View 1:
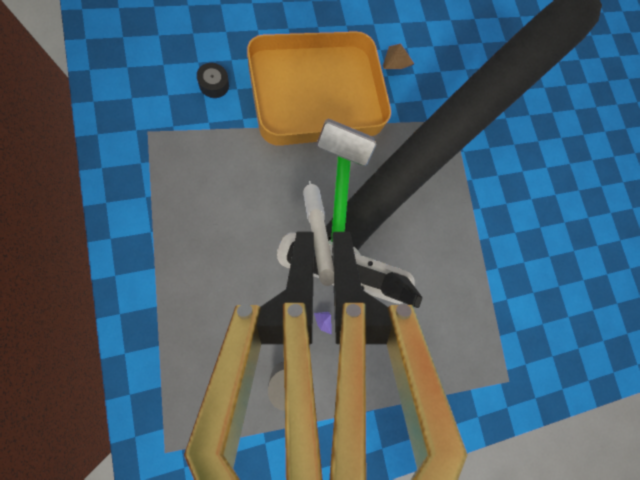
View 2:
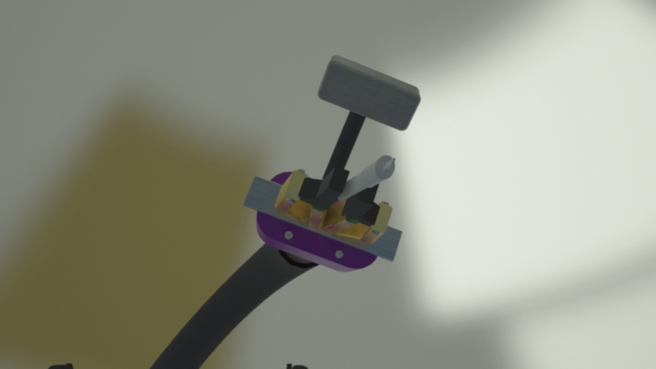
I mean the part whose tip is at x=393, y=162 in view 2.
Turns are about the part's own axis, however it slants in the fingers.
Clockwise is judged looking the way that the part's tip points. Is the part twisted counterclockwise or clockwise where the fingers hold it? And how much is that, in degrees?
7° counterclockwise
